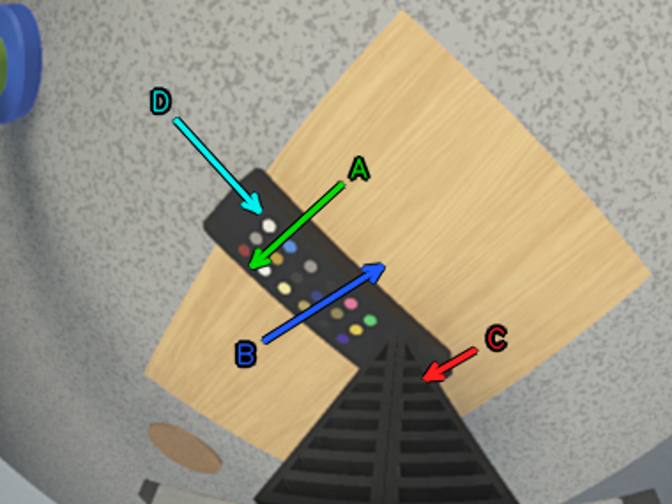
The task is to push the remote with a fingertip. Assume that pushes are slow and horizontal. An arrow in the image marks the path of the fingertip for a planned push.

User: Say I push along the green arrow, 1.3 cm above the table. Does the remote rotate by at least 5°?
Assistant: Yes.
